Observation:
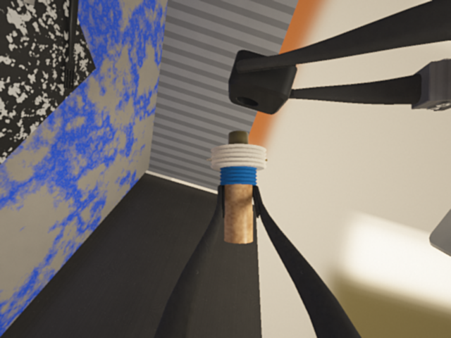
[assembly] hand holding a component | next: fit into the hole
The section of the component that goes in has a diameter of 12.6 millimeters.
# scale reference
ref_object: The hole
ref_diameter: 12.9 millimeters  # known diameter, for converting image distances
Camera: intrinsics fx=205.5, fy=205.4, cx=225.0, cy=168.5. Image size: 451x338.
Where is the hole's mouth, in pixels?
(247, 101)
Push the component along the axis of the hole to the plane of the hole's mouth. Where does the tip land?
(246, 106)
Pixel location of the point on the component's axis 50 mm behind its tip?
(238, 216)
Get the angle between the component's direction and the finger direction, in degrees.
53.6 degrees
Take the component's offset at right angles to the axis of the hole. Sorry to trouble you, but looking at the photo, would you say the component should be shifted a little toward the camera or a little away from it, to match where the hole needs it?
toward
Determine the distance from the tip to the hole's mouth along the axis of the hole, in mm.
17.5 mm
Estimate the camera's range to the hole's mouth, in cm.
12.5 cm
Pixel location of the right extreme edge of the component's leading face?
(247, 133)
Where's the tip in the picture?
(238, 133)
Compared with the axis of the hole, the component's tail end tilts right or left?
right
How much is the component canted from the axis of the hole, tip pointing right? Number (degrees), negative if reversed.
-16.6
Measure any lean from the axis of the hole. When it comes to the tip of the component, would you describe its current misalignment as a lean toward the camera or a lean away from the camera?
Away
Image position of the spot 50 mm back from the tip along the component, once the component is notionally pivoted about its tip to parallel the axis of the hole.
(214, 210)
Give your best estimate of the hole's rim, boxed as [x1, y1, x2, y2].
[236, 97, 258, 106]
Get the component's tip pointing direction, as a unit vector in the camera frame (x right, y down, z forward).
[0.01, -0.99, 0.14]
